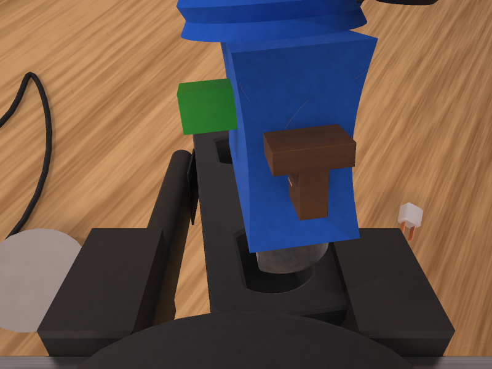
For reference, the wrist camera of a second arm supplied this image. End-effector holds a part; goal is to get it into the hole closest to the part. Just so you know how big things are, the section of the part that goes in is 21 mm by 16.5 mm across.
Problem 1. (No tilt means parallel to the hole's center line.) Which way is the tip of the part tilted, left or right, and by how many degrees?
Right, 5 degrees
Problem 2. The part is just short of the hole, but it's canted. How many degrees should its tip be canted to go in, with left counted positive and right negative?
+5°
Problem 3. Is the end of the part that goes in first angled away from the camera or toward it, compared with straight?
toward
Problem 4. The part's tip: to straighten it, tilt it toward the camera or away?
Away, by 3°.
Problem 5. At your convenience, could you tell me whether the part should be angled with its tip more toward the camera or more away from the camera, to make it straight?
Away
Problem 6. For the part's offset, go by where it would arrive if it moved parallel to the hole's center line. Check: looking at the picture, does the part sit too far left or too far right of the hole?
Too far right
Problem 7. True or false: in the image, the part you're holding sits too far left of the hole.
False
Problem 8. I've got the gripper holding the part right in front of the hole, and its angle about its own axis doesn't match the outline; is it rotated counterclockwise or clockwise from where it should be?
It's rotated 3° clockwise from where it should be.
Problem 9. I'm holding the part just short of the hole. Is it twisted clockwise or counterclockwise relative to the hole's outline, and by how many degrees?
Clockwise, 3 degrees.
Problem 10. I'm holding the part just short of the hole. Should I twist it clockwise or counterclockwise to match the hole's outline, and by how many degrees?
Counterclockwise, 3 degrees.
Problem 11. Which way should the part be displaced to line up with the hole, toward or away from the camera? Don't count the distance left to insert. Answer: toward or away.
away
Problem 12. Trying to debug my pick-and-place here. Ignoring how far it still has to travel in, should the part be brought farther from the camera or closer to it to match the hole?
Farther
